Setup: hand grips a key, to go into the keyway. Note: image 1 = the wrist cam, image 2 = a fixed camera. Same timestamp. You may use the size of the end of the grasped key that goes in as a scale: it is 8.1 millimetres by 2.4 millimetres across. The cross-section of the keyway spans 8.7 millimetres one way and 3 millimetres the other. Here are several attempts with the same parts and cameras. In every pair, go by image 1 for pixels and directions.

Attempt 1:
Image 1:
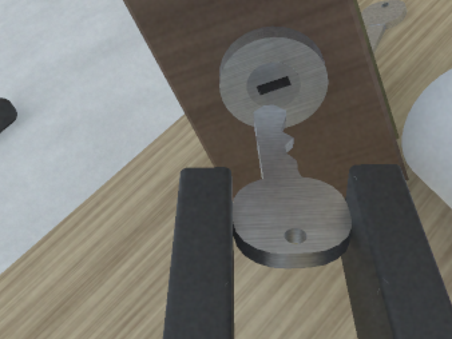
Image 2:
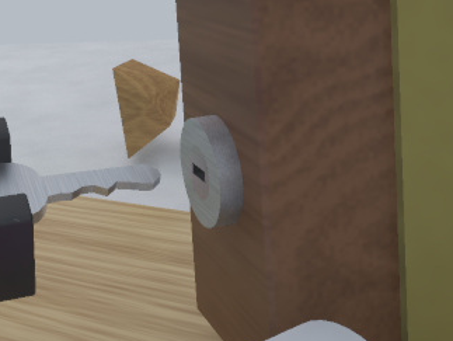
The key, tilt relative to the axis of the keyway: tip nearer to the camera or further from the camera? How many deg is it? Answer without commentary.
Further, 4 degrees
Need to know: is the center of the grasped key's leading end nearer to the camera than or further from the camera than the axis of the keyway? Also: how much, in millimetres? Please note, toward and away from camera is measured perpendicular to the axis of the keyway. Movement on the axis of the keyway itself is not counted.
0 mm
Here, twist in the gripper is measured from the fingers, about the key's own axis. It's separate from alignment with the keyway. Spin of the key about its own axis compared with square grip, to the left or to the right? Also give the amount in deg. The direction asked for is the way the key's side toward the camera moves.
0 degrees
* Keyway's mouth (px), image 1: (273, 85)
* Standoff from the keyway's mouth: 10 mm

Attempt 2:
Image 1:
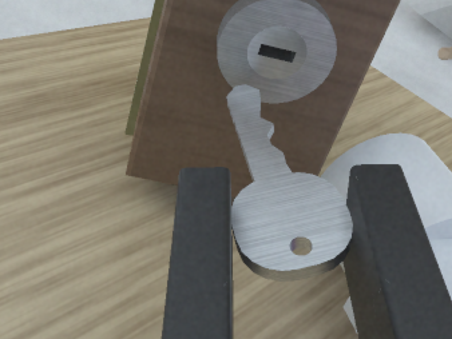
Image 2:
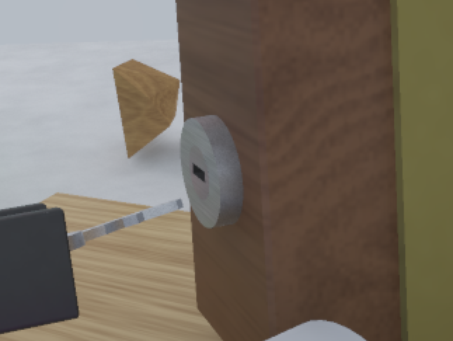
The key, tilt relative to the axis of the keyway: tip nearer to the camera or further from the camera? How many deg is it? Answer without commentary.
Nearer, 8 degrees
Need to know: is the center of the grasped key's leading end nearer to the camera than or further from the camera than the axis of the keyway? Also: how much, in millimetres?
Further, 6 mm
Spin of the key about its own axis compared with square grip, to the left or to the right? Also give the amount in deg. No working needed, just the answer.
Left, 4 degrees
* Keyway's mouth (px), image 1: (276, 53)
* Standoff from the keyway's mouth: 4 mm
